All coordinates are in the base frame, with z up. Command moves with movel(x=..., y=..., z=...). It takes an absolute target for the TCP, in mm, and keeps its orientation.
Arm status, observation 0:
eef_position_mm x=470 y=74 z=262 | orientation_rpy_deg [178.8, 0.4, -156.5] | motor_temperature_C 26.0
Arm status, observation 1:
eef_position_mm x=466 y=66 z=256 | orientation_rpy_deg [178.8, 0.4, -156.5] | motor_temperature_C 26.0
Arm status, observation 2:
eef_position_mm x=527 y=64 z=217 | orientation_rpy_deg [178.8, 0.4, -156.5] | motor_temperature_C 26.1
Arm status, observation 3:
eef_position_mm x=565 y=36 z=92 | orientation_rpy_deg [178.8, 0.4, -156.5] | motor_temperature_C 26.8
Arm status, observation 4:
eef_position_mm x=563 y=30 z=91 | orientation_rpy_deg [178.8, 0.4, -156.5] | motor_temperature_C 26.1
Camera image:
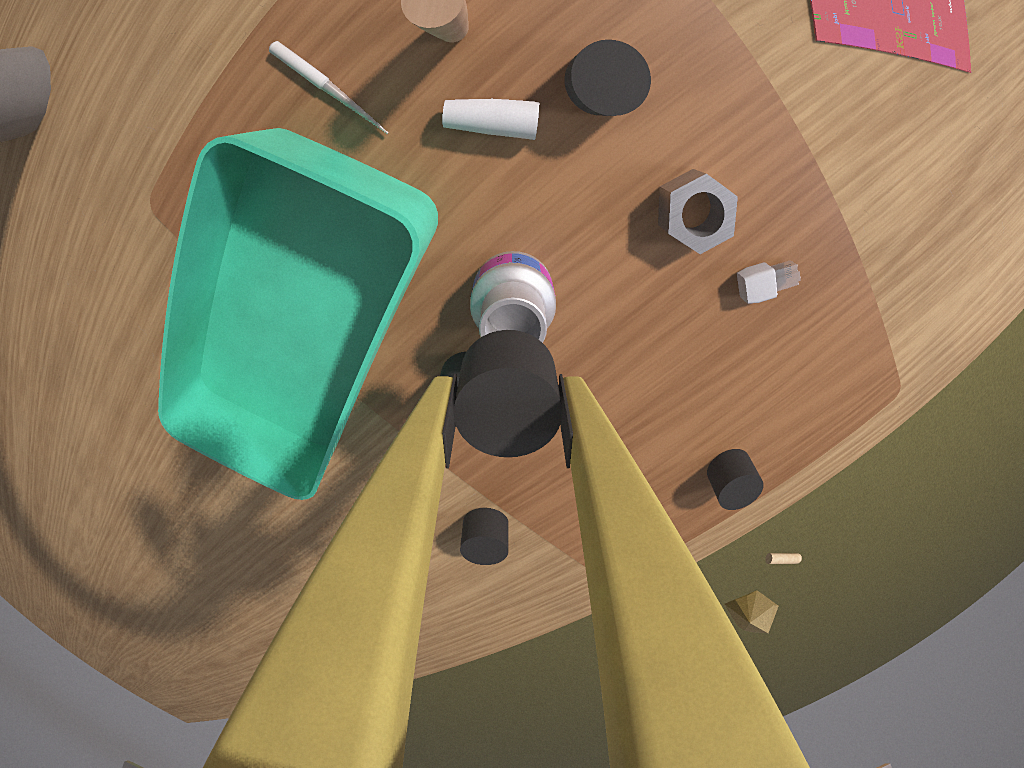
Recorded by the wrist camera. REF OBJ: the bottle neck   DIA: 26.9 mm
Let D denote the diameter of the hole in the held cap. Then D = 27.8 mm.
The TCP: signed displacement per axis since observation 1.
x=97 y=-36 z=-165

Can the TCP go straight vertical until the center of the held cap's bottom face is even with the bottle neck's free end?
movel(x=563, y=30, z=57)

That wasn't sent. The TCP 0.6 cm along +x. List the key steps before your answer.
Now at x=563 y=30 z=91
Move by x=6 y=0 z=0
x: 563 + 6 = 569
y: 30 + 0 = 30
z: 91 + 0 = 91
=> movel(x=569, y=30, z=91)

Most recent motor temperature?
26.1 C
